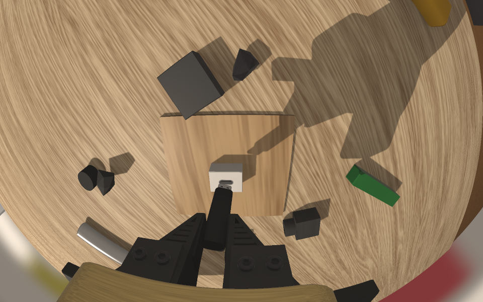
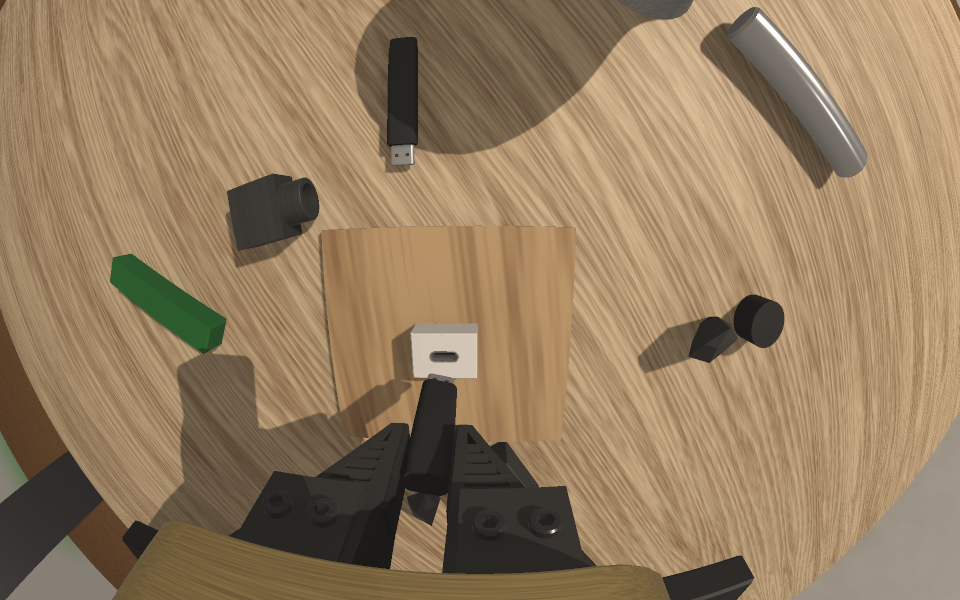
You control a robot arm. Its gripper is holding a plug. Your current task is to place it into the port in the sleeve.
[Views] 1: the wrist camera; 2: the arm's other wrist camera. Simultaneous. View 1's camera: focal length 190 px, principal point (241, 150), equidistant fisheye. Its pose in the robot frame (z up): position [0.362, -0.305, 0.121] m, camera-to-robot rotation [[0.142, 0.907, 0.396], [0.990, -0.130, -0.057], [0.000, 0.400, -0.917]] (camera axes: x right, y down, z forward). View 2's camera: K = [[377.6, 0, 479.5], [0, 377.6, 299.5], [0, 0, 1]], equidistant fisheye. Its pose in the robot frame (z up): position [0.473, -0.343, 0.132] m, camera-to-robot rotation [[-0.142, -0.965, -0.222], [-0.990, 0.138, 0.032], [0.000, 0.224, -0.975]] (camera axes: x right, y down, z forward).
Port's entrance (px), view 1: (226, 182)
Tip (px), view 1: (225, 186)
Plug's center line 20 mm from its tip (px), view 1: (221, 206)
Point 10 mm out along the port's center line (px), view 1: (224, 191)
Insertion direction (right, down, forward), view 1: [0.00, -0.40, 0.92]
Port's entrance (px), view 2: (444, 356)
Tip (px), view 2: (440, 378)
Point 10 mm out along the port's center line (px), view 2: (441, 368)
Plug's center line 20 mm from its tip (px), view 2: (436, 412)
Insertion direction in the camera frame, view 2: [0.00, -0.22, 0.97]
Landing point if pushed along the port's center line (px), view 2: (443, 366)
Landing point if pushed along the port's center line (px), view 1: (226, 177)
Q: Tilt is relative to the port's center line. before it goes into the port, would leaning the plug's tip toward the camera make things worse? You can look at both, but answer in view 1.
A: no
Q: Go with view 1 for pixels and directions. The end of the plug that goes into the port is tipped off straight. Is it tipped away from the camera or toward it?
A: away
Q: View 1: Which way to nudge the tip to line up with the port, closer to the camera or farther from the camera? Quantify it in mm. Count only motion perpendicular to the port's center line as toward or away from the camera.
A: 3.5 mm farther
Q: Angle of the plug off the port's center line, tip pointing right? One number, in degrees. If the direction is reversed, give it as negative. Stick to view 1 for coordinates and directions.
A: +2
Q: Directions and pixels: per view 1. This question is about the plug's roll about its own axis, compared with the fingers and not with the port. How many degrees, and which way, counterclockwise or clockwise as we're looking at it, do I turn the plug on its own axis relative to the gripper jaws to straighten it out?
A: 13 degrees counterclockwise
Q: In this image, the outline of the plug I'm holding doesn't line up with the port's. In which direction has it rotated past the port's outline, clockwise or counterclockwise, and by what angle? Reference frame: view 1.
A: Clockwise, 13°.
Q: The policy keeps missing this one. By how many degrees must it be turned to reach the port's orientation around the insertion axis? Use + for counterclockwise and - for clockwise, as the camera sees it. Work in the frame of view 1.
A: 13°
